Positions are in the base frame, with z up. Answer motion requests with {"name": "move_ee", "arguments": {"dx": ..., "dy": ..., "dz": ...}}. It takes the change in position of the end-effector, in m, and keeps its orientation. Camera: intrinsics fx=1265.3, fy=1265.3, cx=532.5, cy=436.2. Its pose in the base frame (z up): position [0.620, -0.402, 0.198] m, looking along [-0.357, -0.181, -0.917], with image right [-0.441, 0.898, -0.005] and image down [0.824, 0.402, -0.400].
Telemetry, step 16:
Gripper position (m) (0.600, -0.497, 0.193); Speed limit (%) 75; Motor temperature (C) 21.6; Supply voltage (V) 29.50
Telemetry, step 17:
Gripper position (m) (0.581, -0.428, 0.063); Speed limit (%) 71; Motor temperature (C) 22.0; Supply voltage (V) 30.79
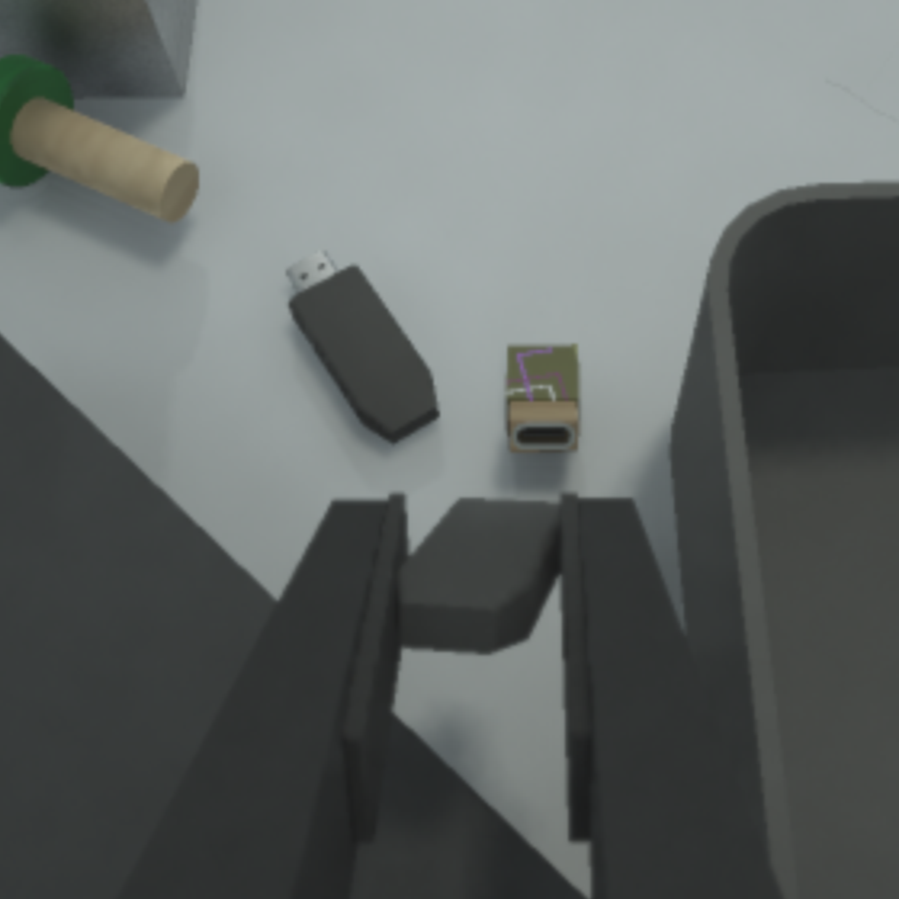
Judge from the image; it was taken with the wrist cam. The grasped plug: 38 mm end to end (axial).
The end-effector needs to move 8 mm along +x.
{"name": "move_ee", "arguments": {"dx": 0.008, "dy": 0.000, "dz": 0.000}}

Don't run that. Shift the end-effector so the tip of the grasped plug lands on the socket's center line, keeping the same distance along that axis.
{"name": "move_ee", "arguments": {"dx": 0.000, "dy": 0.003, "dz": -0.001}}
